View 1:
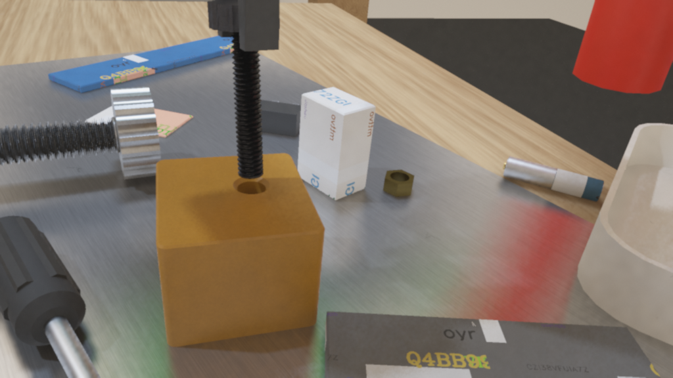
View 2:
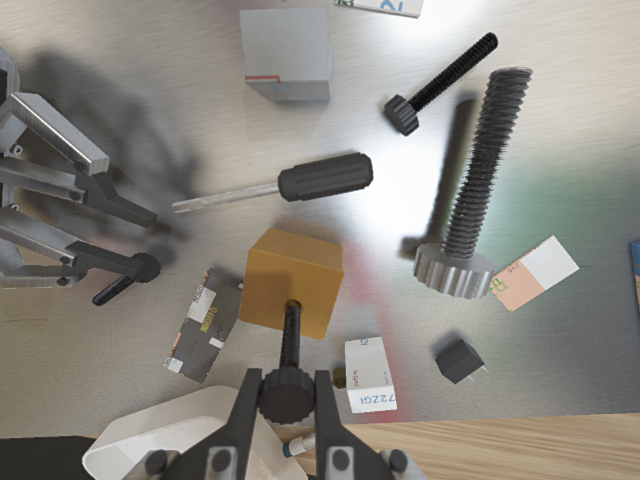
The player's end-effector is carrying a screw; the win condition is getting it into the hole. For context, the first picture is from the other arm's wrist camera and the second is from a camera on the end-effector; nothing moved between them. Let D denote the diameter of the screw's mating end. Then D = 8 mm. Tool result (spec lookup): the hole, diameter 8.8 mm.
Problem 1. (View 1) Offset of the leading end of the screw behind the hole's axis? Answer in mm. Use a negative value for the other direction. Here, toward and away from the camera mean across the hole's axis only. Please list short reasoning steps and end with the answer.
View 1: leading end at (250, 174), hole at (251, 184)
View 2: leading end at (293, 312), hole at (292, 308)
Let g be the gap along the axis, d the offset away from view 1's camera, and s the offset to the right in view 1
s ≈ -0.2 mm
In view 1 it looks 3.2 mm out along the axis: 0.86 g + 0.5 d = 3.2
In view 2 it looks 0.7 mm across the axis (right is positive): 0.99 d - 0.12 s = 0.7
Solving: g = 3.3 mm, d = 0.7 mm
Answer: 0.7
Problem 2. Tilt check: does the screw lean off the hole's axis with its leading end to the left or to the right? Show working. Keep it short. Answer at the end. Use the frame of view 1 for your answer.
Leading end at (250, 174)
30 mm back along its center line: (246, 77)
If it were straight, that would be at (251, 80)
The difference has a component of 4.4 px to the left
At about 3.6 px/mm, that's 4.4 / 3.6 = 1.2 mm
Its back end leans asin(1.2 / 30) = 2° that way, so its leading end points to the right
Answer: right
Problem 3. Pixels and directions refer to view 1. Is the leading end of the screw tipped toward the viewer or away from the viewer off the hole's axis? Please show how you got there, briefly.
Leading end at (250, 174)
30 mm back along its center line: (246, 77)
If it were straight, that would be at (251, 80)
The difference has a component of 3.9 px away from the viewer
At about 1.16 px/mm, that's 3.9 / 1.16 = 3.4 mm
Its back end leans asin(3.4 / 30) = 7° that way, so its leading end points toward the viewer
Answer: toward
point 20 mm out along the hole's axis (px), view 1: (251, 125)
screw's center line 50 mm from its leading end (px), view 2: (286, 404)
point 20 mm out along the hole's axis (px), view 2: (285, 334)
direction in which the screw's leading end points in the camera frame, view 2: [-0.06, -0.34, 0.94]
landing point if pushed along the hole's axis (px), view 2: (294, 308)
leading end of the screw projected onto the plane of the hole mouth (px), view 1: (250, 183)
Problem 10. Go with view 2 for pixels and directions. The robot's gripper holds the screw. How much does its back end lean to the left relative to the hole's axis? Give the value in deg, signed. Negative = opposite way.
-7
